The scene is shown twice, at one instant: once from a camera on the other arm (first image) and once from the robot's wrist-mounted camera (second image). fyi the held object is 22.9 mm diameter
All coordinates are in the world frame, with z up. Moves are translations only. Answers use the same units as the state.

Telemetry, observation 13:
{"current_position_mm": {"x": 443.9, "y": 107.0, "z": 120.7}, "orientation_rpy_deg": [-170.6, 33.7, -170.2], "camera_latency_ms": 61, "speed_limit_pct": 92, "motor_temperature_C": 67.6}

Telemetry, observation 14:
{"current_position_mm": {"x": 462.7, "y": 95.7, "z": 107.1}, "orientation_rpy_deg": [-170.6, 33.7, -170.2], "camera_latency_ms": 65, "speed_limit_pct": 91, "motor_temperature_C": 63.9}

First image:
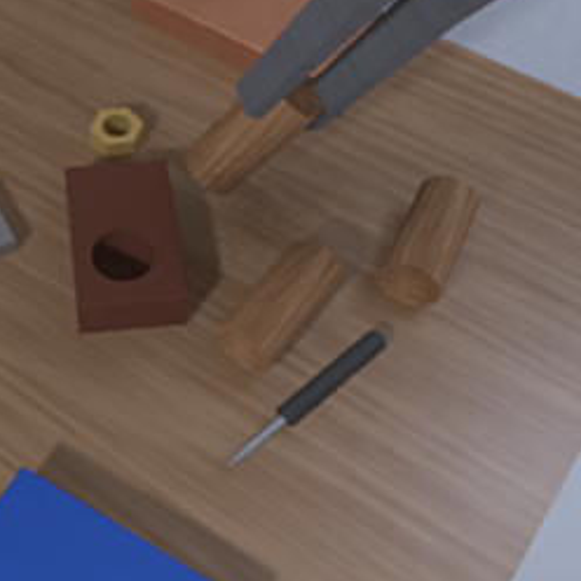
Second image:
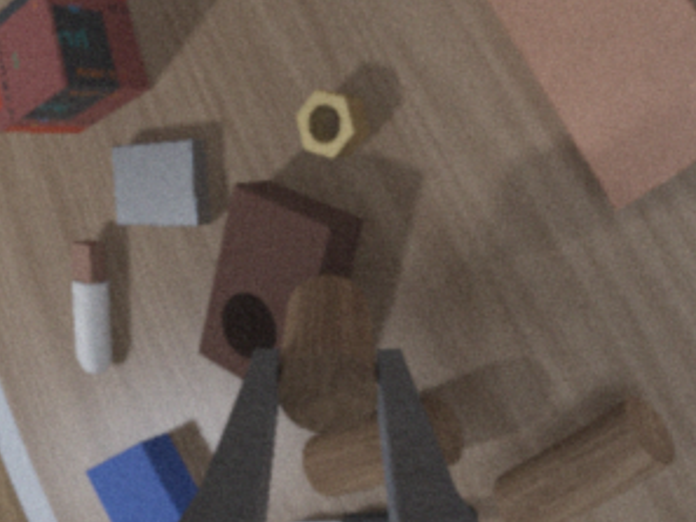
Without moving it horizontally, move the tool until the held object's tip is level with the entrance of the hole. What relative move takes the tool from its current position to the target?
{"x": 0.0, "y": 0.0, "z": -13.6}
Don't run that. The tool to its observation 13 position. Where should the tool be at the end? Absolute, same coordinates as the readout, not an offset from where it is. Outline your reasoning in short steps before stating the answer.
Now at {"x": 462.7, "y": 95.7, "z": 107.1}
Move by {"x": -18.8, "y": 11.3, "z": 13.6}
x: 462.7 - 18.8 = 443.9
y: 95.7 + 11.3 = 107.0
z: 107.1 + 13.6 = 120.7
Answer: {"x": 443.9, "y": 107.0, "z": 120.7}
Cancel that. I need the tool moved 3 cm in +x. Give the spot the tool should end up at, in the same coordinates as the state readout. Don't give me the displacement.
{"x": 492.7, "y": 95.7, "z": 107.1}
